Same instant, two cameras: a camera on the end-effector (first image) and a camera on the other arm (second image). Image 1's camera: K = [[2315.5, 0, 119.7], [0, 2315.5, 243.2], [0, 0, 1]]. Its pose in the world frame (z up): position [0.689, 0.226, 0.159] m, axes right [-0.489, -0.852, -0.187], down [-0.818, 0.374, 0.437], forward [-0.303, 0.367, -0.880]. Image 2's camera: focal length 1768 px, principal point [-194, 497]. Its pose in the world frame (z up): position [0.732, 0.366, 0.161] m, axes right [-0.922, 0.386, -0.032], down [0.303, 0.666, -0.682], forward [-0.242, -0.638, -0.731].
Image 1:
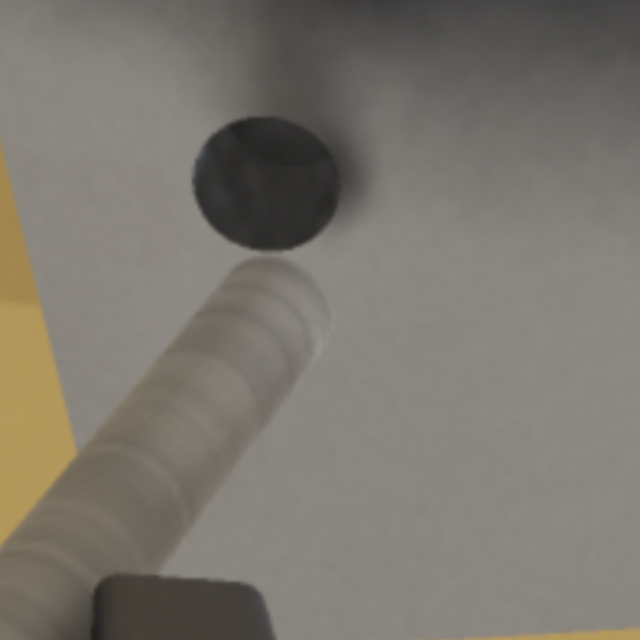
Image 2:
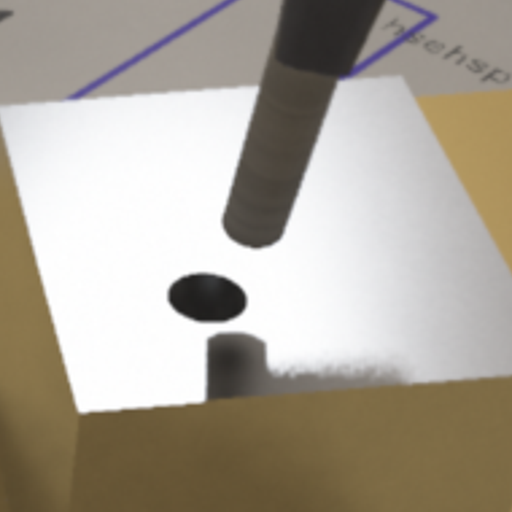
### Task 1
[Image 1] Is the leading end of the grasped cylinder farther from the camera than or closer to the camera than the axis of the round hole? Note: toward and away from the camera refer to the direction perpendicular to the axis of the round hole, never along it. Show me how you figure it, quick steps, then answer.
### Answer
Image 1: tip at [276, 309], round hole at [265, 185]
Image 2: tip at [253, 223], round hole at [207, 297]
Let g be the gap along the axis, d the offset away from image 1's camera, and s the offset to the right in image 1
s ≈ 2.3 mm
In image 1 it looks 5.7 mm out along the axis: 0.43 g + 0.9 d - 0.02 s = 5.7
In image 2 it looks 7.1 mm out along the axis: 0.77 g - 0.06 d + 0.64 s = 7.1
Solving: g = 7.5 mm, d = 2.8 mm
Answer: Farther

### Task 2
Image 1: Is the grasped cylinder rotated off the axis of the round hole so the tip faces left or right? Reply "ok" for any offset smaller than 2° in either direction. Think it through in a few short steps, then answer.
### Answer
Tip at [276, 309]
20 mm back along its center line: [106, 527]
If it were straight, that would be at [215, 531]
The difference has a component of 106.2 px left
At about 23.81 px/mm, that's 106.2 / 23.81 = 4.5 mm
Its back end leans asin(4.5 / 20) = 13° that way, so its tip points right
Answer: Right

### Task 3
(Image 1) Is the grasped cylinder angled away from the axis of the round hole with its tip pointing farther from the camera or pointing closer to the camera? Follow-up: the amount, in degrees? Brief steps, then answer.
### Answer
Tip at [276, 309]
20 mm back along its center line: [106, 527]
If it were straight, that would be at [215, 531]
The difference has a component of 36.5 px farther from the camera
At about 19.69 px/mm, that's 36.5 / 19.69 = 1.9 mm
Its back end leans asin(1.9 / 20) = 5° that way, so its tip points closer to the camera
Answer: 5° closer

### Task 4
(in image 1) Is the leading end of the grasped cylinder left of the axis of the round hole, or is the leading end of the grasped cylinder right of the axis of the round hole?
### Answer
Right
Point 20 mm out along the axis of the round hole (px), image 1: [206, 373]
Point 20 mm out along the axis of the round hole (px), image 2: [238, 118]
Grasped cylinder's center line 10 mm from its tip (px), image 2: [276, 151]
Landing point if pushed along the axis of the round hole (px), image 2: [240, 288]
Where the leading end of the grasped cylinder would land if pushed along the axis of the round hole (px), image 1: [295, 242]

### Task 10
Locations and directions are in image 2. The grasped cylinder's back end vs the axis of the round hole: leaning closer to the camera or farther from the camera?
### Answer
Closer

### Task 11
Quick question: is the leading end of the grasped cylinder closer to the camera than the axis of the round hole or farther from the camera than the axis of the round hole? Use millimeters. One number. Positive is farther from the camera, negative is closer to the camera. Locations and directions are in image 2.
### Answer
+2.1

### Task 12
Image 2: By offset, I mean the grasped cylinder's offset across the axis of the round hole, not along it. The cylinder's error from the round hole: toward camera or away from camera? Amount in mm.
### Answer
Away from camera, 2.1 mm.

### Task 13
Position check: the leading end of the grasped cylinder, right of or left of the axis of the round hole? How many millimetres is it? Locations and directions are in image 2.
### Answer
2.9 mm right
